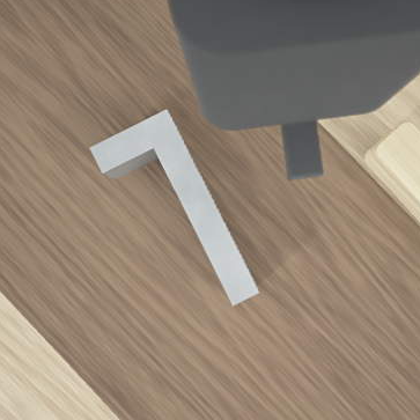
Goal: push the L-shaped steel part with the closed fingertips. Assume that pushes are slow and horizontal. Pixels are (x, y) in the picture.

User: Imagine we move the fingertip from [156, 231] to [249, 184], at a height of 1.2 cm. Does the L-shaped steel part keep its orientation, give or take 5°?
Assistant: No.
